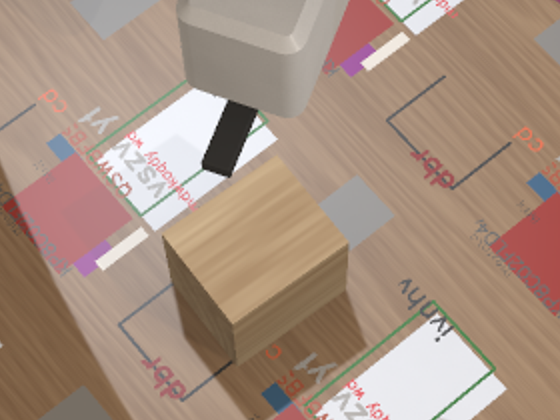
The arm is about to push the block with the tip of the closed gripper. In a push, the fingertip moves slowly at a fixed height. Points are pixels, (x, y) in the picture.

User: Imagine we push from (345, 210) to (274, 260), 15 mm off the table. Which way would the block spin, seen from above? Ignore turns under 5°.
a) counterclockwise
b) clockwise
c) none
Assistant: c
